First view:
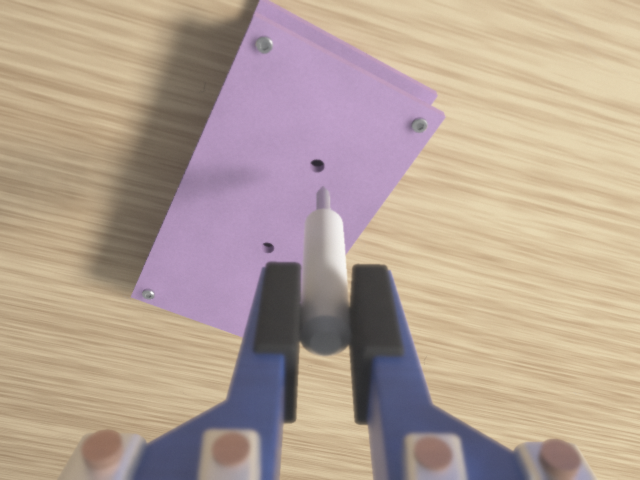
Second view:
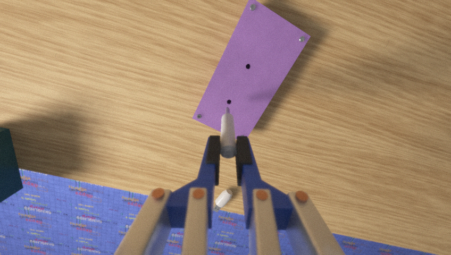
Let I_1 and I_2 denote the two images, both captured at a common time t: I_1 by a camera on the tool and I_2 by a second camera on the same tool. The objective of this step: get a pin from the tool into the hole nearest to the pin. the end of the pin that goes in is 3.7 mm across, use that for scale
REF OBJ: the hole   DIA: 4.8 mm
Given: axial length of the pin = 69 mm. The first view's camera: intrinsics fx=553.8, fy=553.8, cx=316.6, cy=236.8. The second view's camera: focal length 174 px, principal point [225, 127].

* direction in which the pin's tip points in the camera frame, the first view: [0.00, -0.49, 0.87]

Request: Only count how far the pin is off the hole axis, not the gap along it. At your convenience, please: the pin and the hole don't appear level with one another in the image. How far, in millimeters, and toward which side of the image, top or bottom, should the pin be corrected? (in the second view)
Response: Toward the top, 1 mm

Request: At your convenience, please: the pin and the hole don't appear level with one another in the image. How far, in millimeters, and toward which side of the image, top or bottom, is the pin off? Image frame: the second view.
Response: Toward the bottom, 1 mm

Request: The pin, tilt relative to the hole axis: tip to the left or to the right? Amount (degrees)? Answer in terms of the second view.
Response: 1.1° right

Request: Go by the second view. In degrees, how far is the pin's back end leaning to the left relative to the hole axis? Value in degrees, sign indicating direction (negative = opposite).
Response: 1.1
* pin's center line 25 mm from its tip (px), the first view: [323, 227]
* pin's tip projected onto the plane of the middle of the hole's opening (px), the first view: [323, 162]
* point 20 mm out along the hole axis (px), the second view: [229, 107]
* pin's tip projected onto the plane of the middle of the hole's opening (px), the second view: [227, 103]
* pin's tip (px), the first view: [322, 186]

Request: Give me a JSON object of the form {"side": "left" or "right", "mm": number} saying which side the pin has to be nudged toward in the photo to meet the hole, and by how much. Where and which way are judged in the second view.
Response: {"side": "right", "mm": 2}

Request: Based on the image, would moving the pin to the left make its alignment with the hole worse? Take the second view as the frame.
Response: Yes
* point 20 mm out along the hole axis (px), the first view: [315, 202]
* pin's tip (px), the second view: [227, 107]
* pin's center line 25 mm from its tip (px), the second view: [227, 119]
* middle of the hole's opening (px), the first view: [317, 165]
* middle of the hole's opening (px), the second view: [229, 102]

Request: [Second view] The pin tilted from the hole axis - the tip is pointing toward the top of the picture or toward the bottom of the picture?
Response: up

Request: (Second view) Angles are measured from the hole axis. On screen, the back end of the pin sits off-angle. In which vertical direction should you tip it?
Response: Up
